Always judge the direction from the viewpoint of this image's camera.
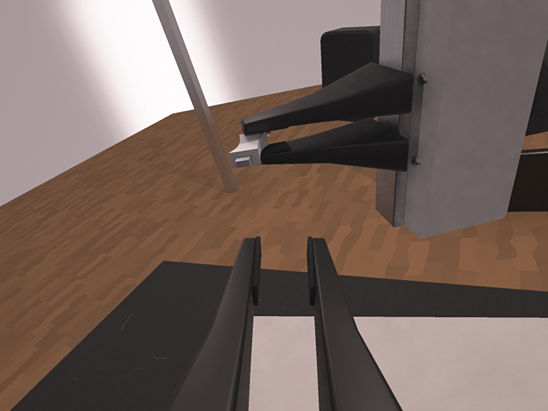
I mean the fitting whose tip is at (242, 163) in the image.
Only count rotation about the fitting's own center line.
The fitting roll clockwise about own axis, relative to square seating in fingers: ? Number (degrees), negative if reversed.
-5.5
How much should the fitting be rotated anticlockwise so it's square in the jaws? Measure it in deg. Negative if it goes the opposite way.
-5.5
